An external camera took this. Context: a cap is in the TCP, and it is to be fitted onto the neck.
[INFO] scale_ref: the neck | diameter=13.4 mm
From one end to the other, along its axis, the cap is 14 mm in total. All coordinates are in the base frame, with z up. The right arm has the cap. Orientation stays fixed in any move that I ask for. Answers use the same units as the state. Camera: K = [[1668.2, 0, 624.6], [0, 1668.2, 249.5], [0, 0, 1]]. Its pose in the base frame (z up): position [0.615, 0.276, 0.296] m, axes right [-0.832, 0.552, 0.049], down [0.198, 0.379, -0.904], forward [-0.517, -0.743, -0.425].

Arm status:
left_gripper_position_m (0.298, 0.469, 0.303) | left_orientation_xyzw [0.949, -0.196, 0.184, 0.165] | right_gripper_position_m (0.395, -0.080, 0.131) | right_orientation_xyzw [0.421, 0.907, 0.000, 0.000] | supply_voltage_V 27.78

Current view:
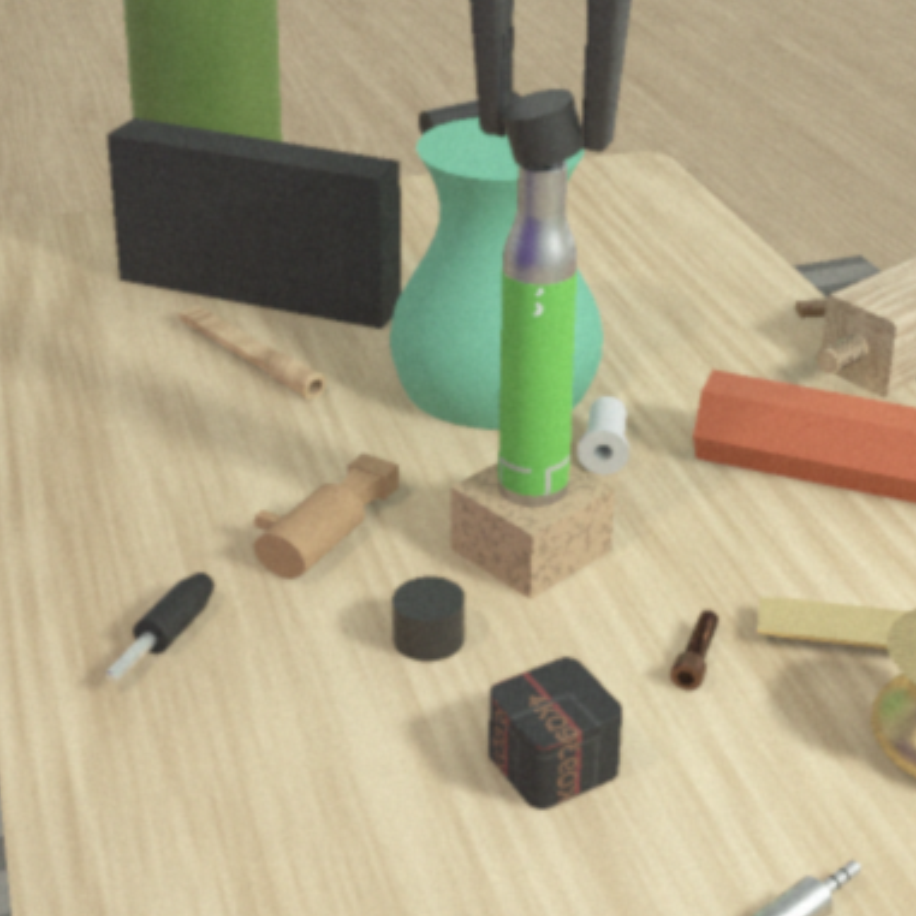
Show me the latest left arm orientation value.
[0.949, -0.196, 0.184, 0.165]

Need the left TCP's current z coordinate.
0.303 m
